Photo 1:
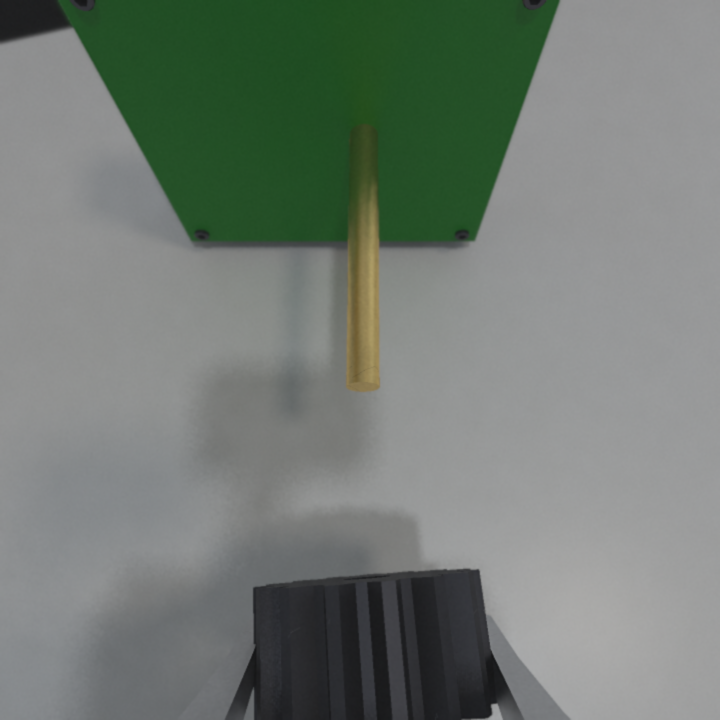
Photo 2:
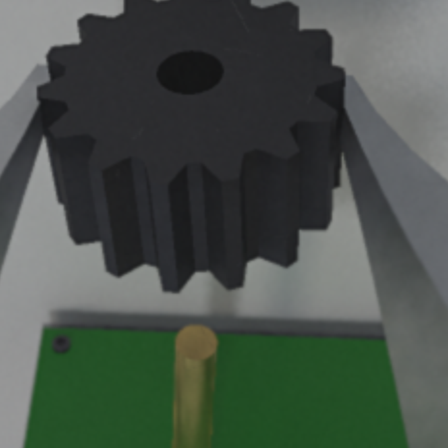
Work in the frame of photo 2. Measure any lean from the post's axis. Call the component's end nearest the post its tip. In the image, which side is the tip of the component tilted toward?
Right

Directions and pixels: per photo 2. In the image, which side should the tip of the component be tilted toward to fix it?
Left

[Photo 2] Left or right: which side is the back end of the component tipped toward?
Left

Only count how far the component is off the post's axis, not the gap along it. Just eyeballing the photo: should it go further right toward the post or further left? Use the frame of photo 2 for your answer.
It should go further right.

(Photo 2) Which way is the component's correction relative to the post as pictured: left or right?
Right

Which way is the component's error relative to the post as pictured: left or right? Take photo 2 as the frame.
Left

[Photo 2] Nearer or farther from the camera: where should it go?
nearer
